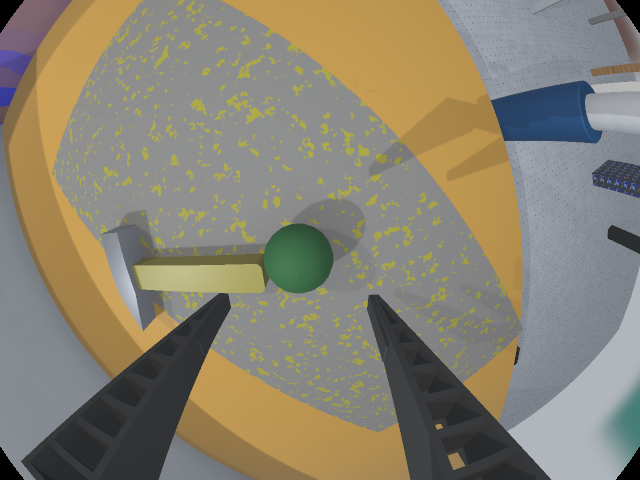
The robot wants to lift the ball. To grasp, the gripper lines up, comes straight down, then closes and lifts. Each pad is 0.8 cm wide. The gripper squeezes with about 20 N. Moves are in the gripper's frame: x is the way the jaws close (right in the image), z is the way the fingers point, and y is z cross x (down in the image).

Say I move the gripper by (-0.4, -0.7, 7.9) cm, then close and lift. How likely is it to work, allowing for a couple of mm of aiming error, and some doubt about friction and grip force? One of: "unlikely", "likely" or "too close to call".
too close to call

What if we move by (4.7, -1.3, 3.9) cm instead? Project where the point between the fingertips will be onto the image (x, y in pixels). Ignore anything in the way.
(384, 244)

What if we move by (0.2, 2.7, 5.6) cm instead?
(308, 291)
